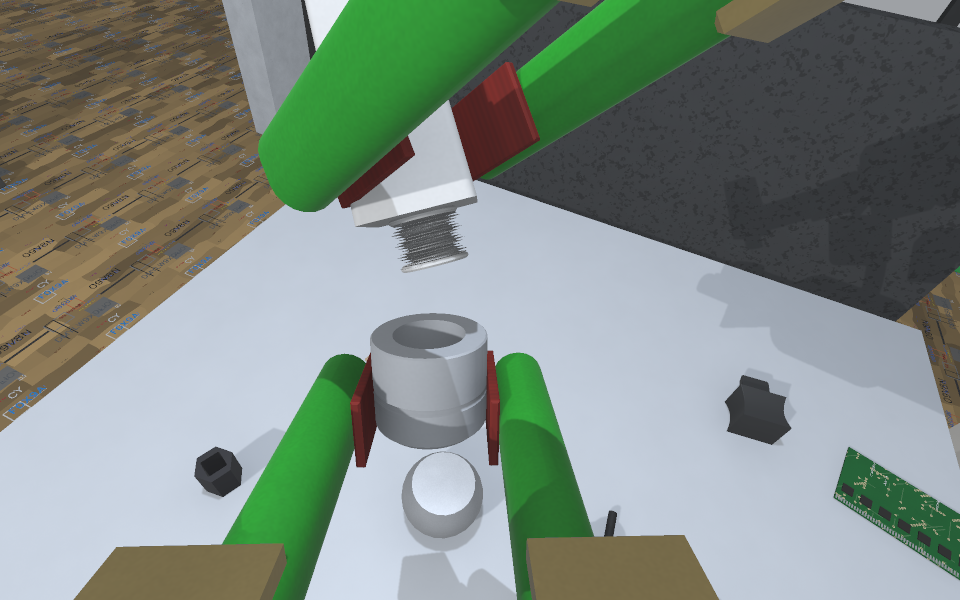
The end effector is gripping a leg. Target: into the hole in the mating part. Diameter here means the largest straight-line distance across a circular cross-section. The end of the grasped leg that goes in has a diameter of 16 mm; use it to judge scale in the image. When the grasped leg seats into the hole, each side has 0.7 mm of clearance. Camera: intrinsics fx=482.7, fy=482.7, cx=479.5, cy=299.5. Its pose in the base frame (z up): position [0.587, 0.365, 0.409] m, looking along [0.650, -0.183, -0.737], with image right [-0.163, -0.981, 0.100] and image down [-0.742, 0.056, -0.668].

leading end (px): (435, 264)
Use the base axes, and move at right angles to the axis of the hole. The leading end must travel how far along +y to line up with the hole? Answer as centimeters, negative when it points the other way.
+0.2
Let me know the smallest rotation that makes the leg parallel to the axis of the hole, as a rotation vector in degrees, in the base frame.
[11, -14, -6]
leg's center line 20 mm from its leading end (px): (412, 175)
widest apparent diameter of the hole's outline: 73 px
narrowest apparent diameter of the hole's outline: 29 px
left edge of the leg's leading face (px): (404, 272)
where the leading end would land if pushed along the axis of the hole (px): (437, 336)
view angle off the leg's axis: 87°
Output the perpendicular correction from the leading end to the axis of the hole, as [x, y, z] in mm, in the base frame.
[2.1, 1.6, -1.1]
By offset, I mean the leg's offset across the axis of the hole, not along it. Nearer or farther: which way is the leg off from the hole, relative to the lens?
Nearer
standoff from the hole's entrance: 1.8 cm
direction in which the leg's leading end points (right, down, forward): [0.24, 0.96, 0.14]
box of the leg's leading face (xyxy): [404, 256, 466, 273]
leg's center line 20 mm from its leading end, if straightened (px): (433, 172)
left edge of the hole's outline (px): (392, 334)
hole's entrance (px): (429, 333)
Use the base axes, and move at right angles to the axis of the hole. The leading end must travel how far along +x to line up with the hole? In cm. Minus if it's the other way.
+0.2
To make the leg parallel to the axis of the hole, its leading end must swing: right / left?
left
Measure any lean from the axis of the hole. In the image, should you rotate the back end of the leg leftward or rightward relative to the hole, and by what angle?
Rightward, 13°
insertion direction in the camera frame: [-0.01, 0.94, 0.33]
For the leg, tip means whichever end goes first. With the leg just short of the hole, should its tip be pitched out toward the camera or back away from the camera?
Back away from the camera
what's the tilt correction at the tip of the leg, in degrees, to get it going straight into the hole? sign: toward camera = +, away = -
-13°
